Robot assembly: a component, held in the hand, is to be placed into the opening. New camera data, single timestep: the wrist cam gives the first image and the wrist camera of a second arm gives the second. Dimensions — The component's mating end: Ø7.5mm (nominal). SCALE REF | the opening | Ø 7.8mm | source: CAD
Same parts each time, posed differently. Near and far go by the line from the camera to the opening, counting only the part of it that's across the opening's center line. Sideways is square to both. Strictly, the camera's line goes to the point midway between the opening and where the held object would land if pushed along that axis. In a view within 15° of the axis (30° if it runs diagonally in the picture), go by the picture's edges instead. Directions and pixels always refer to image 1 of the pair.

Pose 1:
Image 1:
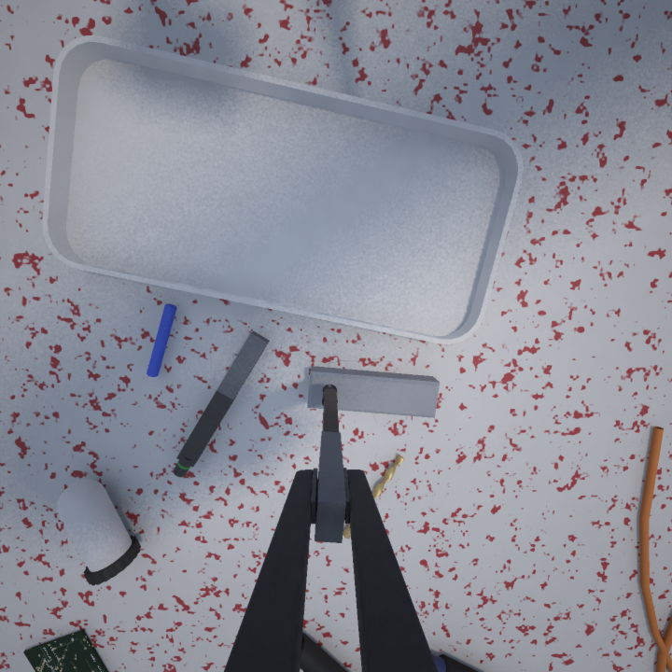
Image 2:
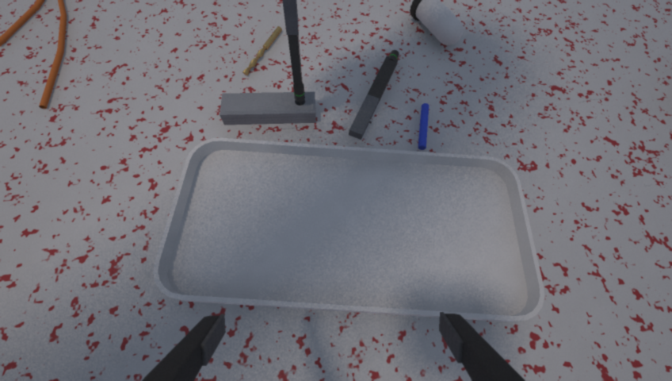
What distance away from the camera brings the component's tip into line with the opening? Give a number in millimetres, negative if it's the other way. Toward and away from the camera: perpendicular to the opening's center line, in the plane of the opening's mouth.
0.0
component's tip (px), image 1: (329, 393)
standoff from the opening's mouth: 3.5 mm

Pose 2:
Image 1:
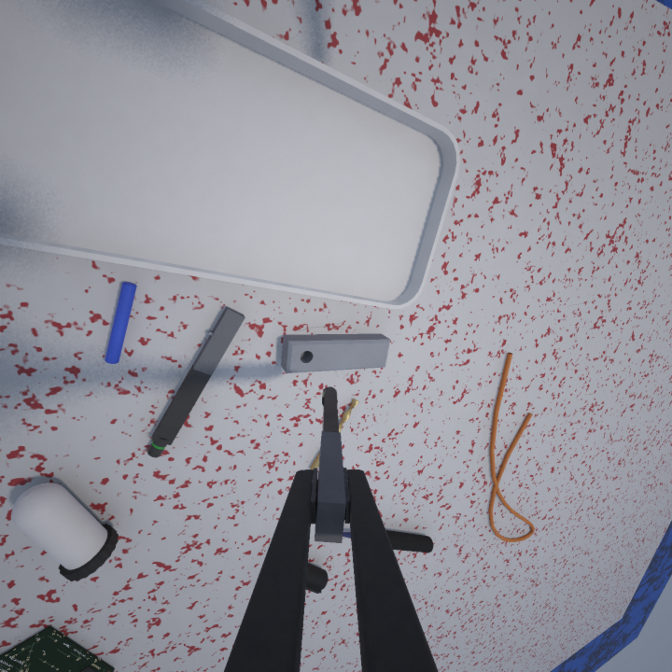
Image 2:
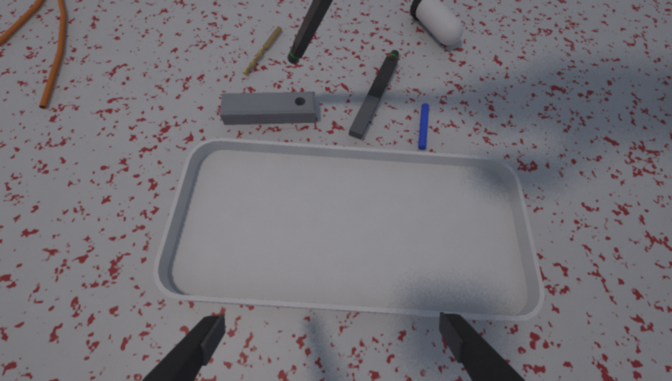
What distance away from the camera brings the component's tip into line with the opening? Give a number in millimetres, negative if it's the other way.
-7.3
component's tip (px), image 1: (329, 393)
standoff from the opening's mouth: 30.9 mm

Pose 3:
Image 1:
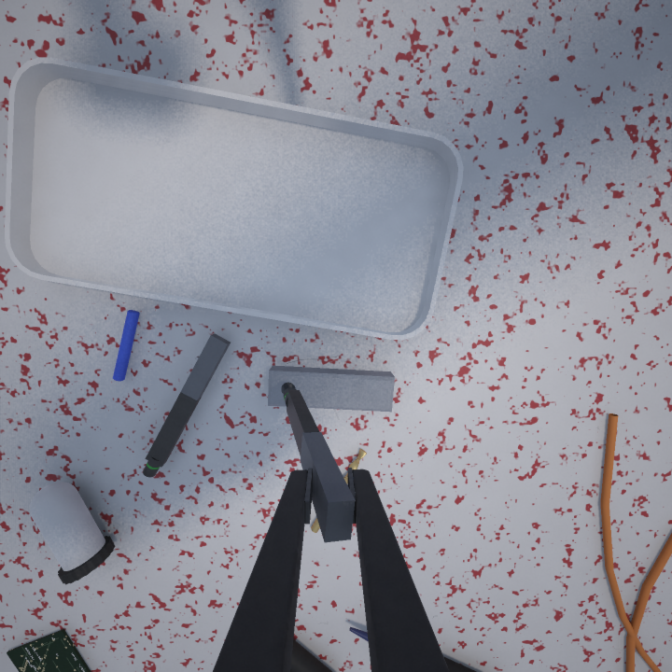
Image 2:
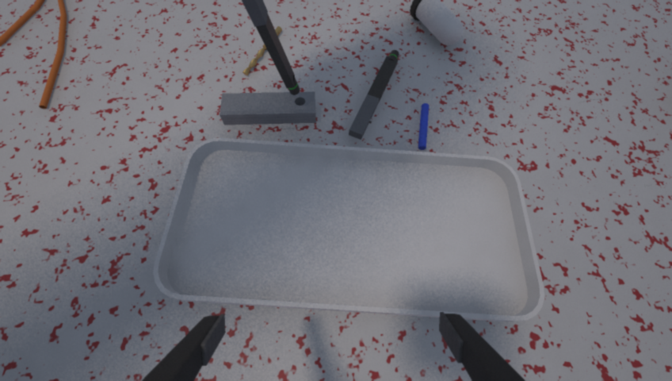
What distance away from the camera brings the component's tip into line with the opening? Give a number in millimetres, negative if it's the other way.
2.0
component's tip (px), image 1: (290, 394)
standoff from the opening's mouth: 11.9 mm

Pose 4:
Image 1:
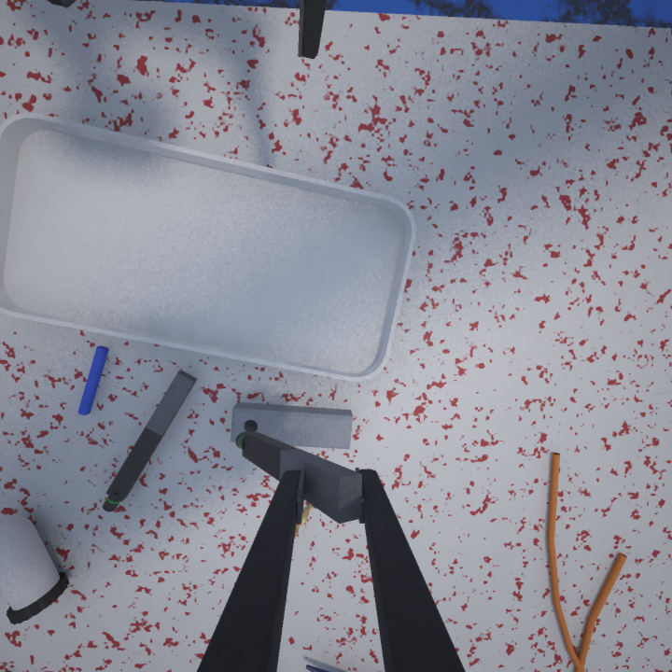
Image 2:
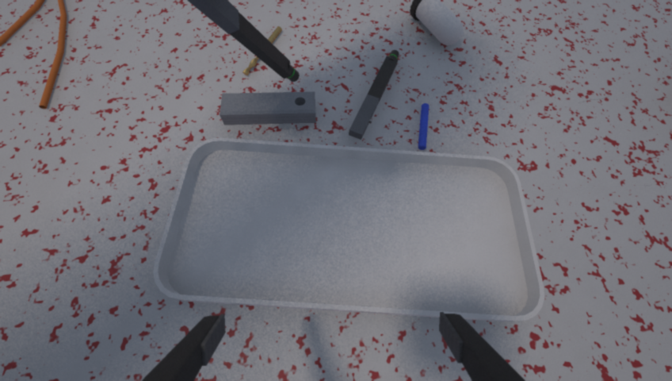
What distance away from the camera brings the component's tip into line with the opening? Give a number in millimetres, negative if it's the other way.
4.2
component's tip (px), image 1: (243, 440)
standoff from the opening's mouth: 27.5 mm

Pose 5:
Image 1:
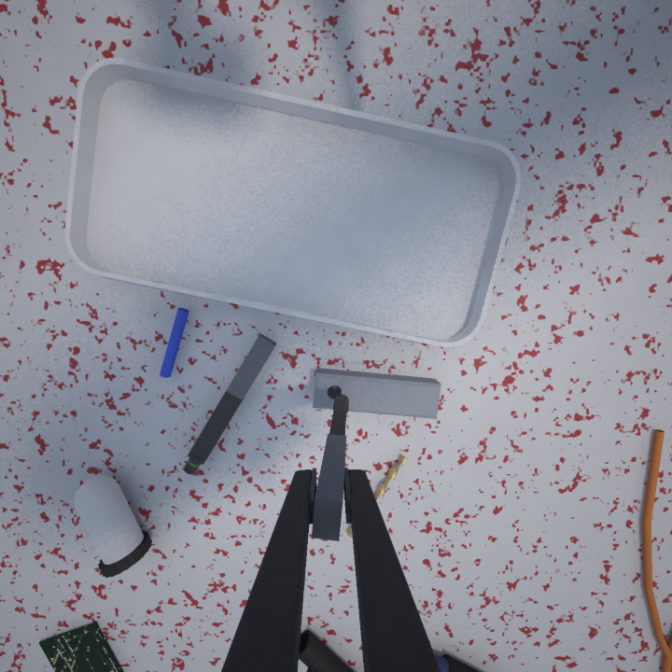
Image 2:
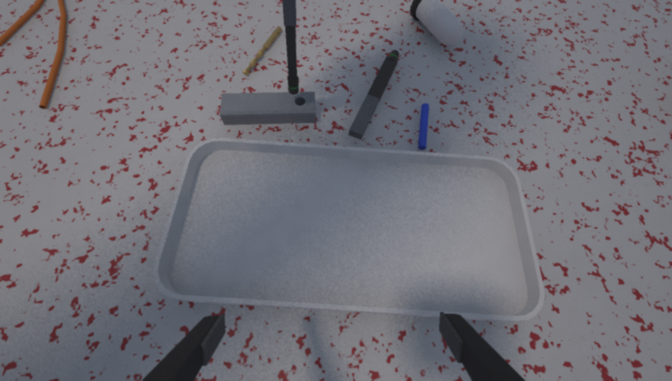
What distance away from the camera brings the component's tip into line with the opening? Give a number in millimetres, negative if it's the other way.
-1.6
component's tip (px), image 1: (341, 401)
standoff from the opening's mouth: 9.7 mm
